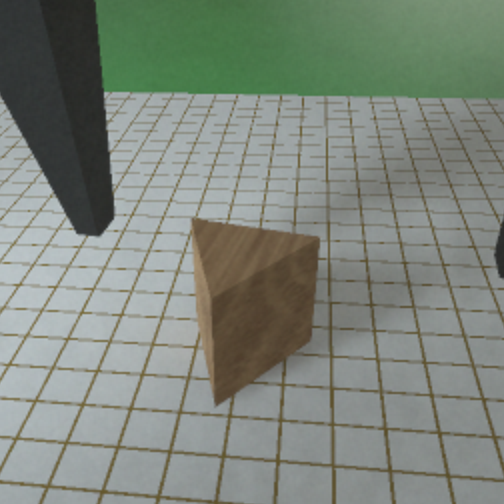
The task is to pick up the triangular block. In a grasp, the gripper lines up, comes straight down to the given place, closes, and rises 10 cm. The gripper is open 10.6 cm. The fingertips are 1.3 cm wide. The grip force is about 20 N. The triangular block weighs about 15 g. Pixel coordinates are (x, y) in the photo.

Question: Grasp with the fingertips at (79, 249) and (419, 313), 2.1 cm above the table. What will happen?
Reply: It's held firmly, and lifts cleanly.
